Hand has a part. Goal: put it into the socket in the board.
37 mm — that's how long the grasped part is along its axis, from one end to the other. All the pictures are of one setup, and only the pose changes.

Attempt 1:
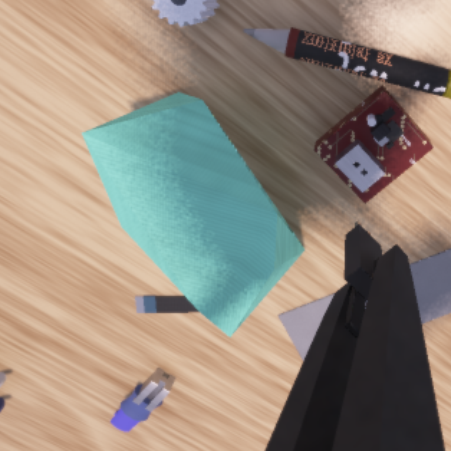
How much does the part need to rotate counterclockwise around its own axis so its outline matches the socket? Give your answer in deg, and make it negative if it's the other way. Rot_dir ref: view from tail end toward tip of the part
0

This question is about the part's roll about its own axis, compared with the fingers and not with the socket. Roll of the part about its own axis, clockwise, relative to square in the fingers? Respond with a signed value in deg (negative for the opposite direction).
0

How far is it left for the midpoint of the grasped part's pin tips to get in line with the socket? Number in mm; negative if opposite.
0

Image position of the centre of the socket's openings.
(360, 168)

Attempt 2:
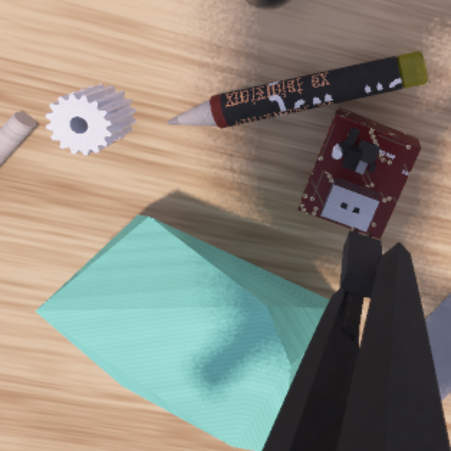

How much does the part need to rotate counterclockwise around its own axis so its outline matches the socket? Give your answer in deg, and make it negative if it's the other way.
-2

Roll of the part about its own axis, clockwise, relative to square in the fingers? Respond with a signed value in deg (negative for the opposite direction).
-29

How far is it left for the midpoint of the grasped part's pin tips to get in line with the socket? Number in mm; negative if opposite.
+5

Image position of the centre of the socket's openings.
(350, 208)

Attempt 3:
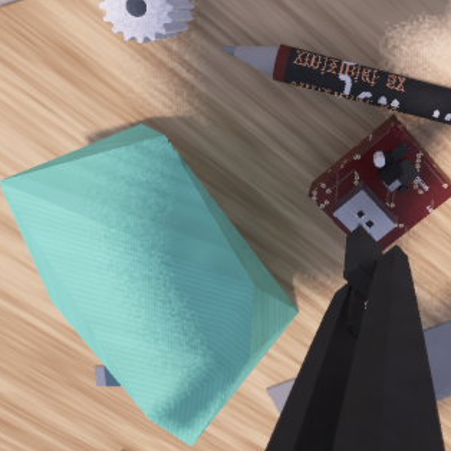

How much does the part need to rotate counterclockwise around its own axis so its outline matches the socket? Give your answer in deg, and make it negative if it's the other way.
0

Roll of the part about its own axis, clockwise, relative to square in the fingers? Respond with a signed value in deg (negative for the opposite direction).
0

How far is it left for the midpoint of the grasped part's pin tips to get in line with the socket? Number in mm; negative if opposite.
0

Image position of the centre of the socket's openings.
(365, 219)

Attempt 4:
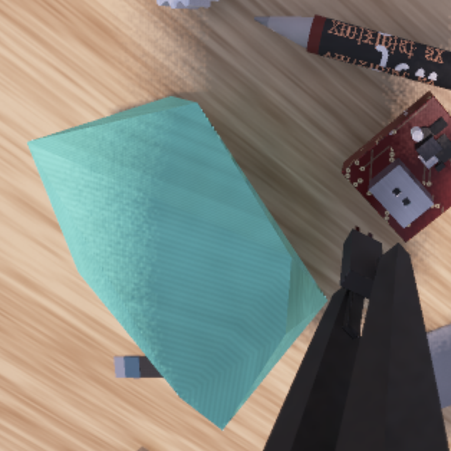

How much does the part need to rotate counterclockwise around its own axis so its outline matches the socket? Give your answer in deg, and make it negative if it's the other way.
-20

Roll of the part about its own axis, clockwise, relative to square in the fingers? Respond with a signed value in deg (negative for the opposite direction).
-20

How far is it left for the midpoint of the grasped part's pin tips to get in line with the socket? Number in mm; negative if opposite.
-14

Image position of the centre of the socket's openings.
(401, 197)

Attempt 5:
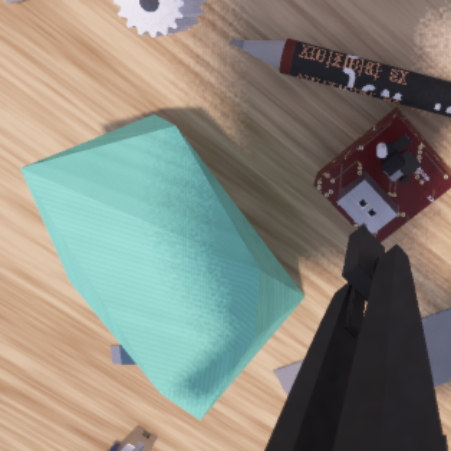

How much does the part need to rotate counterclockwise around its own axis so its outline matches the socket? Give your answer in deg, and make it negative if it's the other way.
0

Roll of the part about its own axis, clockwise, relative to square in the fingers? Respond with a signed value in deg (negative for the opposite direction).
0

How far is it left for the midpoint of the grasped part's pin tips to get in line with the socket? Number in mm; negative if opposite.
+1

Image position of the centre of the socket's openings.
(367, 208)

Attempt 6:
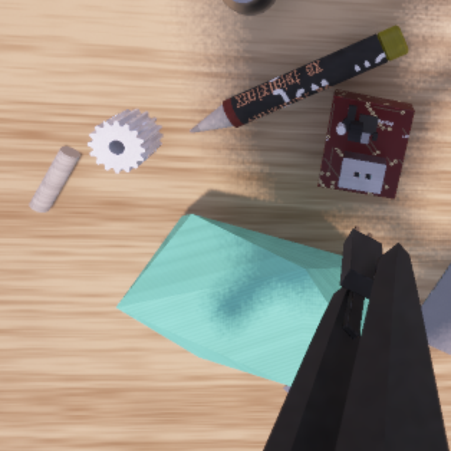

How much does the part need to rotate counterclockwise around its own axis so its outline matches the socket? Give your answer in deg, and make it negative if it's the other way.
+19

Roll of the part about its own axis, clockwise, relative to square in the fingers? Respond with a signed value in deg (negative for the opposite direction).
-19

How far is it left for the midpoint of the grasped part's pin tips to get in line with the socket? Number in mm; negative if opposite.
0

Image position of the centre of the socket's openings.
(362, 176)

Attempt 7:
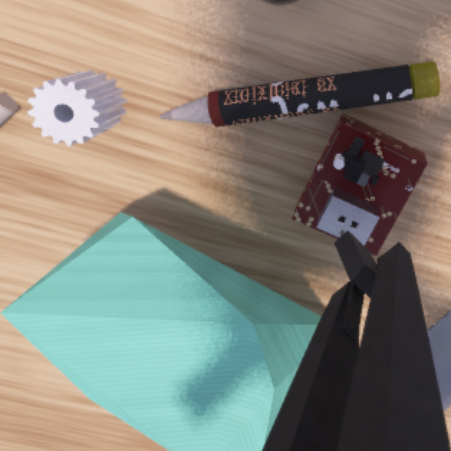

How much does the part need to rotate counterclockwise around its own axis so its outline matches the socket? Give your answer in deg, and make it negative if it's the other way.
+23

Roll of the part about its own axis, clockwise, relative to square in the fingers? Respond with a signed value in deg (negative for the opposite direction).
+1

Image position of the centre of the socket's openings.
(348, 222)
